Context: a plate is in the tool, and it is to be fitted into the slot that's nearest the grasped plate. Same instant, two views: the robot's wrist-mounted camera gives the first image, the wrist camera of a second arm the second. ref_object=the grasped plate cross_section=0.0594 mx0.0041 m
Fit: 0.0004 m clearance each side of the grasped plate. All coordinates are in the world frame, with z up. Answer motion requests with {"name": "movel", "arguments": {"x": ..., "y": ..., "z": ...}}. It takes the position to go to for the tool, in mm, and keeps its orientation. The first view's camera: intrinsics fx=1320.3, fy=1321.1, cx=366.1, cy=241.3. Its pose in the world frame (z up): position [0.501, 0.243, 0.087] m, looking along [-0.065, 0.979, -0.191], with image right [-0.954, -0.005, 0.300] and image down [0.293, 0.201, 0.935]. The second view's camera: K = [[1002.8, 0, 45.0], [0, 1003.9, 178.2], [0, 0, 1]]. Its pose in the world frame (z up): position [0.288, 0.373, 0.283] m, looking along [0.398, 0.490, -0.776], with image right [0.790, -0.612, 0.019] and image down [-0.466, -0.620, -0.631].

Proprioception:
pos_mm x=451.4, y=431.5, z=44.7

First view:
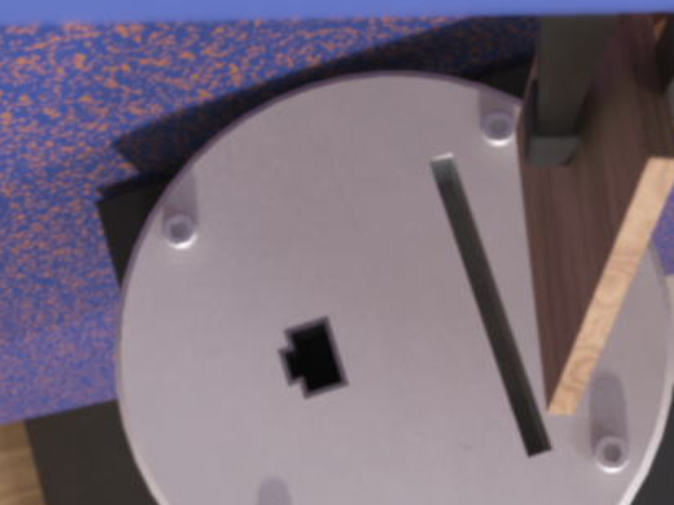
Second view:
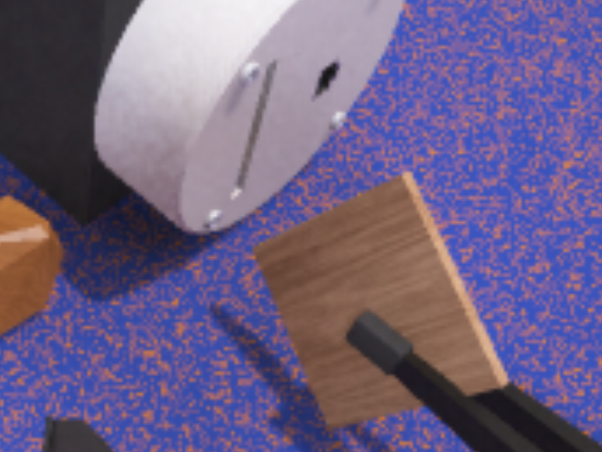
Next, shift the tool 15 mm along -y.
{"name": "movel", "arguments": {"x": 451.4, "y": 416.5, "z": 44.7}}
